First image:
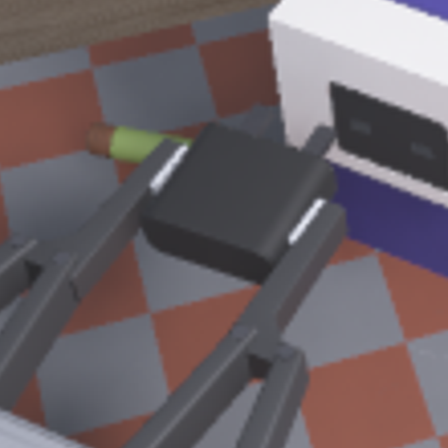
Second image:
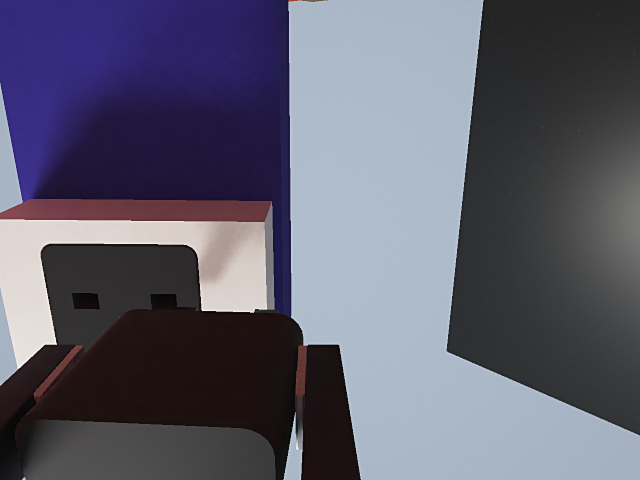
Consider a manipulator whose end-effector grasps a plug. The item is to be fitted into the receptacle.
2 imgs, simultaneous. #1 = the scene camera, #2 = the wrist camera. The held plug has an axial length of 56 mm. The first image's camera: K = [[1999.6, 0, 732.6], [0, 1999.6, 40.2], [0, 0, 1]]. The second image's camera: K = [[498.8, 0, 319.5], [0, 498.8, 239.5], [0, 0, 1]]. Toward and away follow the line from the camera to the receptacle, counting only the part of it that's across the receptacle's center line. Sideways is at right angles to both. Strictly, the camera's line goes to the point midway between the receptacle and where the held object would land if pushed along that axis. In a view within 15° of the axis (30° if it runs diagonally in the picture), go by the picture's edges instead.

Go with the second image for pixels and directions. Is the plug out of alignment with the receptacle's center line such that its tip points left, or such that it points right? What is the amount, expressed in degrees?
right, 3°
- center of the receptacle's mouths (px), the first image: (391, 138)
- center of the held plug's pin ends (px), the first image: (297, 119)
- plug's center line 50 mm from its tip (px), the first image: (217, 238)
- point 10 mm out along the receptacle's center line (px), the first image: (375, 160)
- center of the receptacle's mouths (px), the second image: (124, 301)
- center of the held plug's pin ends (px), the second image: (227, 314)
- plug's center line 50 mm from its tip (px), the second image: (158, 443)
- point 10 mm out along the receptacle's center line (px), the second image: (110, 318)
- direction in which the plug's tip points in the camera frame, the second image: [0.06, -0.31, 0.95]
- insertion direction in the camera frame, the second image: [0.00, -0.32, 0.95]
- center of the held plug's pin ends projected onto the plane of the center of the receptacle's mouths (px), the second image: (231, 303)
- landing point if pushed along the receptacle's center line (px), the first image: (307, 105)
